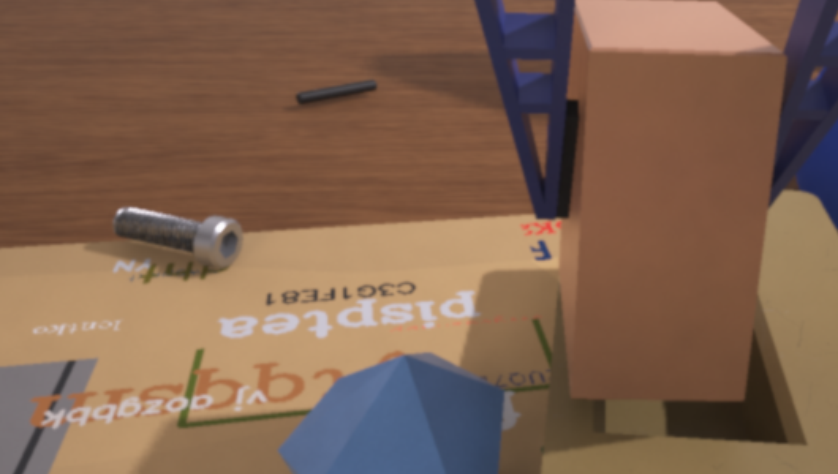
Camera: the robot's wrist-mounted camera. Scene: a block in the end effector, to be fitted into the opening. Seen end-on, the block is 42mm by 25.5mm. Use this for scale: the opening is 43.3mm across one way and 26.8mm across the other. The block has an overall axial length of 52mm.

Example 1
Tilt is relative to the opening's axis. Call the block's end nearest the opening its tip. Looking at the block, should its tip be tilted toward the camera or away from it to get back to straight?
away
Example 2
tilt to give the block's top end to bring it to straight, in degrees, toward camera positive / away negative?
+2°
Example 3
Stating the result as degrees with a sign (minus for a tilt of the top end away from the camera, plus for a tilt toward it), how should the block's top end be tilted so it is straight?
+2°
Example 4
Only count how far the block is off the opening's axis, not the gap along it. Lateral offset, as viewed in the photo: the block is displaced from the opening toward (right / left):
Left
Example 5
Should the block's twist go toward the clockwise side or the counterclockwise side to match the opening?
clockwise
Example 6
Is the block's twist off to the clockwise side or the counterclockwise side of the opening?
counterclockwise
